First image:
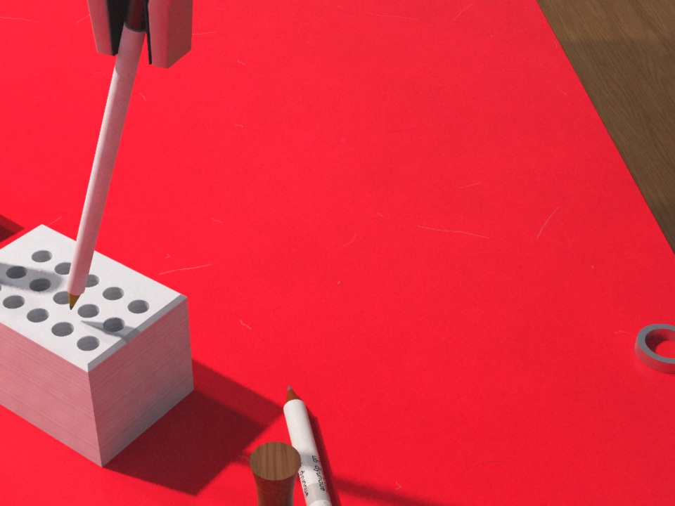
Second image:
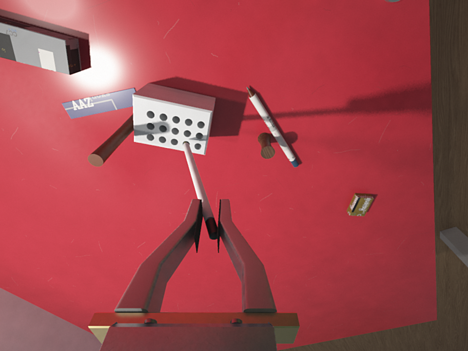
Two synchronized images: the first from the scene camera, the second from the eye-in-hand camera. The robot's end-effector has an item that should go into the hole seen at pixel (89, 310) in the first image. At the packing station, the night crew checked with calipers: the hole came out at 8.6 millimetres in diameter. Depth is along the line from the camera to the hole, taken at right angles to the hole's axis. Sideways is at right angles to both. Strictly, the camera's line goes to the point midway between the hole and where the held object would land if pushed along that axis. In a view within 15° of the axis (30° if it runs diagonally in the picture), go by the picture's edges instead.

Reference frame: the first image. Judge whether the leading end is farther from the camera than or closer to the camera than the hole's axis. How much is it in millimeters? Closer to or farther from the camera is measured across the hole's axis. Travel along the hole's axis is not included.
closer, 3.6 mm

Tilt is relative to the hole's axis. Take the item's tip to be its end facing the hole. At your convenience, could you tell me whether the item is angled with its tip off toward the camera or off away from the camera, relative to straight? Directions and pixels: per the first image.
Away

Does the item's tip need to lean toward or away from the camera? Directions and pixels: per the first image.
It needs to lean toward the camera.

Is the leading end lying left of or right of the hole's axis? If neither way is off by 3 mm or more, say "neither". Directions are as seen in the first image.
left

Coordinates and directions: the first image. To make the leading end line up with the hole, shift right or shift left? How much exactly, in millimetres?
right, 6.8 mm

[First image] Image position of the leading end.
(70, 309)

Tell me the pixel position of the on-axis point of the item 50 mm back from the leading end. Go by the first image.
(91, 217)

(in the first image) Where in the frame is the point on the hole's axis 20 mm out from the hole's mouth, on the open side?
(83, 270)

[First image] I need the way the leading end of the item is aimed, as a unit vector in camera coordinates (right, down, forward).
[-0.31, 0.70, 0.65]

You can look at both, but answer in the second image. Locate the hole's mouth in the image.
(187, 133)

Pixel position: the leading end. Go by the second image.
(184, 141)

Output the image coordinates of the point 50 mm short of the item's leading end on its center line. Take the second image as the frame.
(191, 162)

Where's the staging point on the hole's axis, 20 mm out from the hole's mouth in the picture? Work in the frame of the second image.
(184, 141)

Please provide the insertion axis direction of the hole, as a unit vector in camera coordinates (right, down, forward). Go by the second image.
[0.00, -0.56, 0.83]

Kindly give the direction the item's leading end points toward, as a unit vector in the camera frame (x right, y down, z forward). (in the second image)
[-0.30, -0.53, 0.80]

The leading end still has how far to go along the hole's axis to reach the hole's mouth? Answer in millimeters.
4.9 mm

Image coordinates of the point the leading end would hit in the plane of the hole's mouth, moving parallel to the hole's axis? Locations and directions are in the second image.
(185, 139)

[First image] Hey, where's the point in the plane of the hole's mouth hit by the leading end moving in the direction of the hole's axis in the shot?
(72, 318)
